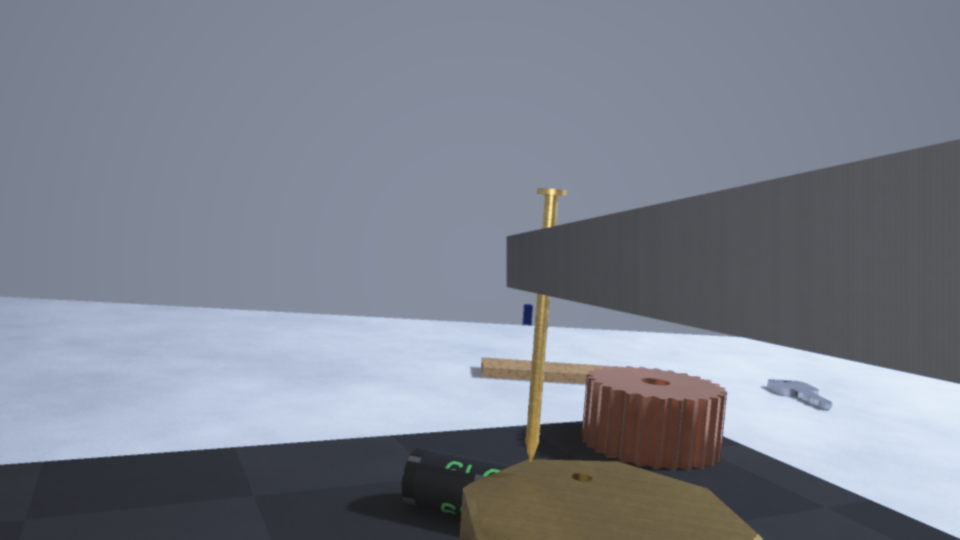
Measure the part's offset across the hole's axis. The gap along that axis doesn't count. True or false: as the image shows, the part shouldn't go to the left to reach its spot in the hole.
True
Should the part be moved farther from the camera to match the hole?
Yes
